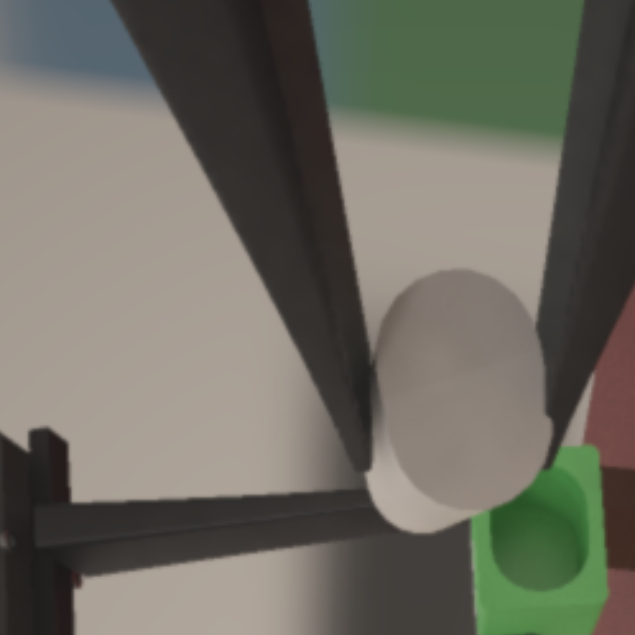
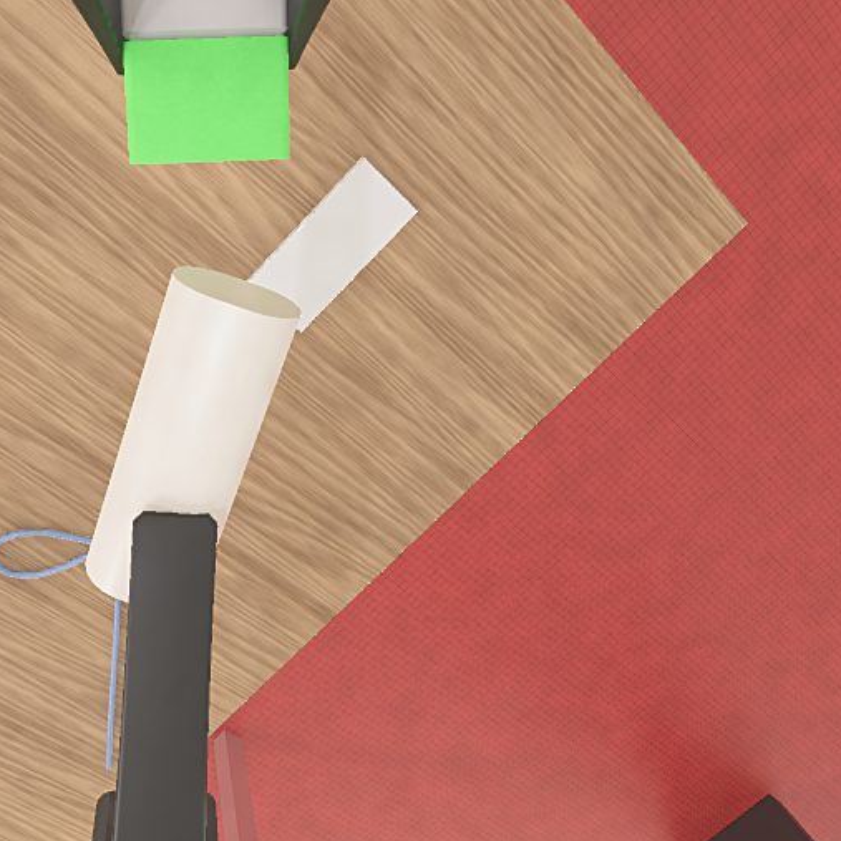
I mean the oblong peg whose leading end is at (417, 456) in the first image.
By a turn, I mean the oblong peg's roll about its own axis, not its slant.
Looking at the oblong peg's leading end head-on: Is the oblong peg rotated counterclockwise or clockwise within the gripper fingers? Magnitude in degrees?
Clockwise, 10.9 deg

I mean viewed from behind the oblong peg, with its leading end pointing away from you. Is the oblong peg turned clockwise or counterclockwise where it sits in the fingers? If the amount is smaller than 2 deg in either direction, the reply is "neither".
Counterclockwise

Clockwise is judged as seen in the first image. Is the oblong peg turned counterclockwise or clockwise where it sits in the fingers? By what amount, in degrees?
Counterclockwise, 10.9 deg
